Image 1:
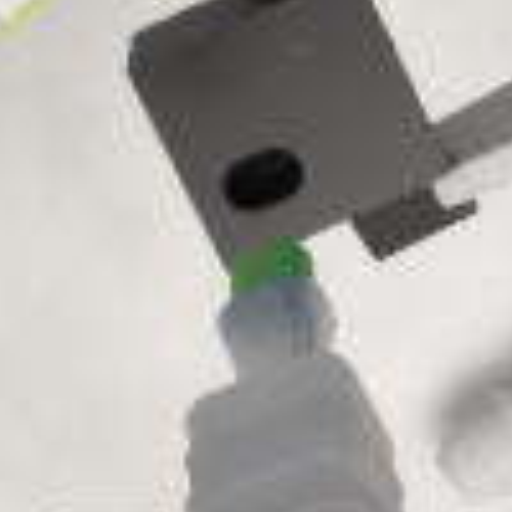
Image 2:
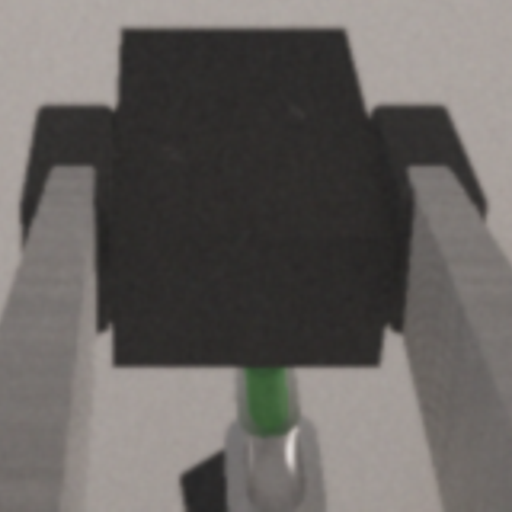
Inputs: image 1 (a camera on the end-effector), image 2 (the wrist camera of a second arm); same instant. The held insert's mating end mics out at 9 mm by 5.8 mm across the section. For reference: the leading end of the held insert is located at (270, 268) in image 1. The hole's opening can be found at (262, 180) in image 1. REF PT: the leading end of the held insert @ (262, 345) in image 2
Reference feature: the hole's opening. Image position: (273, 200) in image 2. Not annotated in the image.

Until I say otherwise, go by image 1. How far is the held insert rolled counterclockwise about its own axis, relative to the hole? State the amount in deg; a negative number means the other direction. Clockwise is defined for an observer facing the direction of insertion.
0
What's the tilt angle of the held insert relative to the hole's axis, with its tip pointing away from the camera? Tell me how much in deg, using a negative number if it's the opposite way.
-6
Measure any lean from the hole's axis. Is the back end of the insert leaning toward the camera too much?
No
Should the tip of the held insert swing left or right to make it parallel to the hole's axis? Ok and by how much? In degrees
0°
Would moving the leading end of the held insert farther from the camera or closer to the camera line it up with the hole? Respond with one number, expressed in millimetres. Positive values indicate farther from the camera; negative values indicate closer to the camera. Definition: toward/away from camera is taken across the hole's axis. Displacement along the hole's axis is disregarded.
0
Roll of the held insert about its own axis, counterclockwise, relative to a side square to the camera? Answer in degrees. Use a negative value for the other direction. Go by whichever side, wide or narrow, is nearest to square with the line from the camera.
19
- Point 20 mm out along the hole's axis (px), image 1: (269, 240)
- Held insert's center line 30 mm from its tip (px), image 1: (289, 438)
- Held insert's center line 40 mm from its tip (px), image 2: (277, 504)
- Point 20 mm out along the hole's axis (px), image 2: (266, 307)
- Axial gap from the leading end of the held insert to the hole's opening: 28 mm
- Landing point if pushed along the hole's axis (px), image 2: (271, 199)
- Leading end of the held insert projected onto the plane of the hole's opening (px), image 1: (260, 179)
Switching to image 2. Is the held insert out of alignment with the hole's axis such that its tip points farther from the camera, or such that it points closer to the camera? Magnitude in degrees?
Closer, 3°
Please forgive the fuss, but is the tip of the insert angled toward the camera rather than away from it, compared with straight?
Yes
